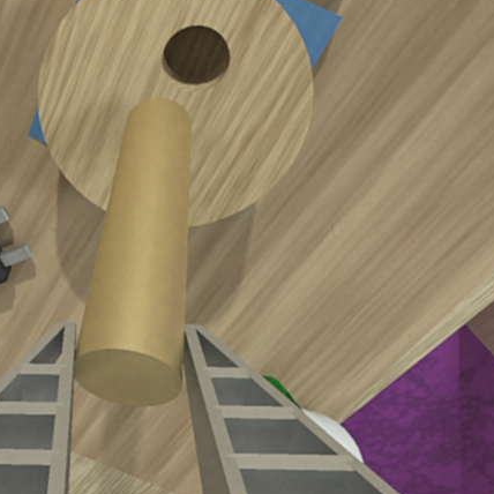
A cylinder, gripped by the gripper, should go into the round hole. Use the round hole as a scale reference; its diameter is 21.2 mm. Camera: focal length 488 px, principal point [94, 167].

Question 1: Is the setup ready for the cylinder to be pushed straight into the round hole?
Not yet. Swing the cylinder's tail end 17° toward the top of the picture, pivoting on its leading end. Shift the cylinder 10.3 mm to the right and 18.6 mm toward the top of the picture. Then guide it straight in.
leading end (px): [158, 126]
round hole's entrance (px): [195, 59]
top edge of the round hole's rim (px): [198, 25]
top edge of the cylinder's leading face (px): [159, 97]
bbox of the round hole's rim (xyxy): [161, 25, 229, 92]
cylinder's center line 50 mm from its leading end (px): [143, 247]
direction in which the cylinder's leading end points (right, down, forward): [0.17, -0.63, 0.76]
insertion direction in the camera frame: [0.15, -0.37, 0.92]
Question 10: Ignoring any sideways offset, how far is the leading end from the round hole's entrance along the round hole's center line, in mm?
Hard to tell when looking along the axis: roughly 8 to 25 mm. A look from the side would help.
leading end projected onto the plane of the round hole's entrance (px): [159, 115]
